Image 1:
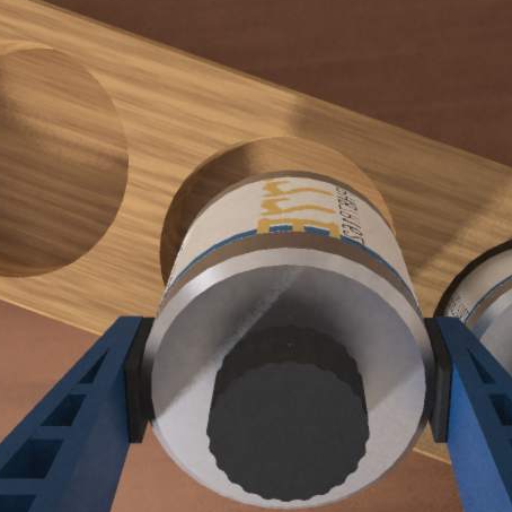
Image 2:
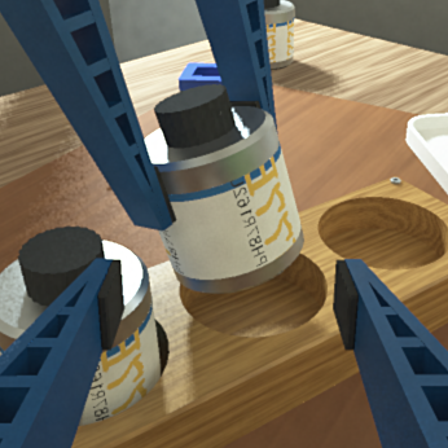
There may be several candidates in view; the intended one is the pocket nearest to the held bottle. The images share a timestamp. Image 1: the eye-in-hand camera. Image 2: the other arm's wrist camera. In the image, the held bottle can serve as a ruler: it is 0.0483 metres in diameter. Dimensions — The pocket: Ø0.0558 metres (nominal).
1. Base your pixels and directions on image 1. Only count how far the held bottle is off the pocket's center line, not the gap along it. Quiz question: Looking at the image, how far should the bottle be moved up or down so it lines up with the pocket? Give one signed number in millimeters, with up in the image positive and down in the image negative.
+2.4 mm
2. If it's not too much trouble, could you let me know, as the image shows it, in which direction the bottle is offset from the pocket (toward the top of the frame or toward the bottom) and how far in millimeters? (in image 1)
Toward the bottom of the frame, 2.4 mm
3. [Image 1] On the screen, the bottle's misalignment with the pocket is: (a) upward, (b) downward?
(b) downward
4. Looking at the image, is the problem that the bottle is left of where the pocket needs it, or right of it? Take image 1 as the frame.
It's right of it.
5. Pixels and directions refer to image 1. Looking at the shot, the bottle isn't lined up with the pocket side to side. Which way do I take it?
Left
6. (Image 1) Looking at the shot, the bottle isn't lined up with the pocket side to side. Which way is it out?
Right
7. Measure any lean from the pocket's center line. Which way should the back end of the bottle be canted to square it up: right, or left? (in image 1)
It should be canted left.
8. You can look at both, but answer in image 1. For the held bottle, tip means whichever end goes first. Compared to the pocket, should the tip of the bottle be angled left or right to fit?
Right.
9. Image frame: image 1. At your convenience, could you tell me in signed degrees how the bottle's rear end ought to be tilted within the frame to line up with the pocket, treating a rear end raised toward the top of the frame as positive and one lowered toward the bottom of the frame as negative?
+14°
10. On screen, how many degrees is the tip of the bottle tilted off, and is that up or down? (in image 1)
14°, up
